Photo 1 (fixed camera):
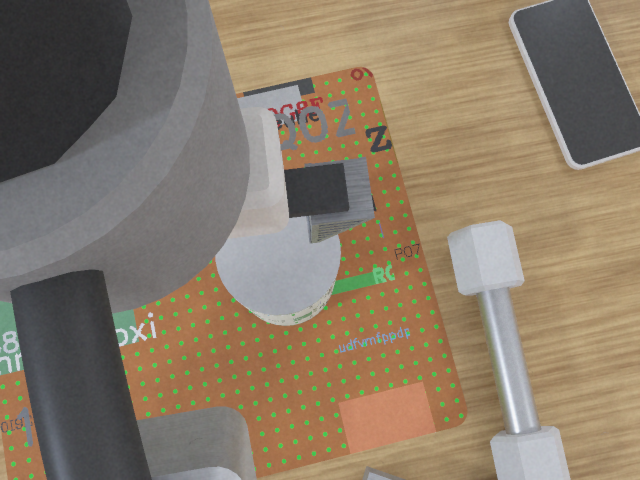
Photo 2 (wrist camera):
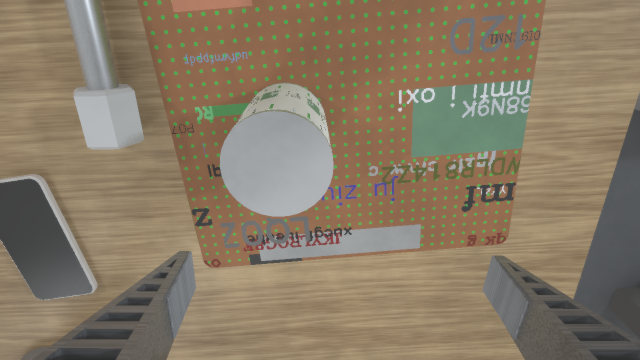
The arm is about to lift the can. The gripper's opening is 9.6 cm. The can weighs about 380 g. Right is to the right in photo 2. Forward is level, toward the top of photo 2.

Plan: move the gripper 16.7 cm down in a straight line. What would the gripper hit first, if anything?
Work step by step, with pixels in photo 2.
Path of the gripper's tip: (343, 271) to (323, 129)
Height above the table: 23.5 cm to 6.8 cm
After 12.5 cm, a finger hits the can at (249, 134).
Answer: The can
